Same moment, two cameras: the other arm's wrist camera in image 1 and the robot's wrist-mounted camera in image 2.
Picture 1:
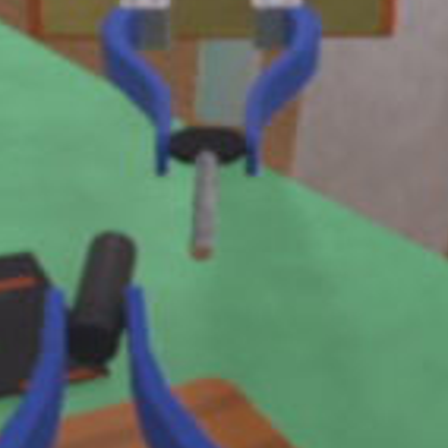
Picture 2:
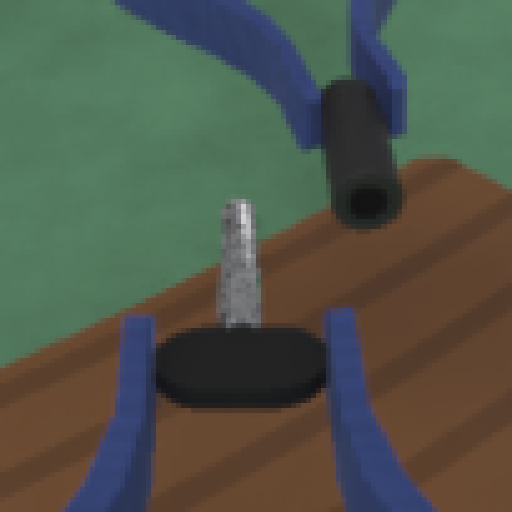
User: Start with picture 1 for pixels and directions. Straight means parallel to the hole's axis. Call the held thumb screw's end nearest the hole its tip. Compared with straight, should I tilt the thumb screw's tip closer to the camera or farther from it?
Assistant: Closer to the camera.
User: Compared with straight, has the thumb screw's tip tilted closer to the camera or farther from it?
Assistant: Farther from the camera.
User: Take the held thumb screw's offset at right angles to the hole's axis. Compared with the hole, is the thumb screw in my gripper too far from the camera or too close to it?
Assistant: It's too close to the camera.
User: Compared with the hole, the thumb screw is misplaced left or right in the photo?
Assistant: Right
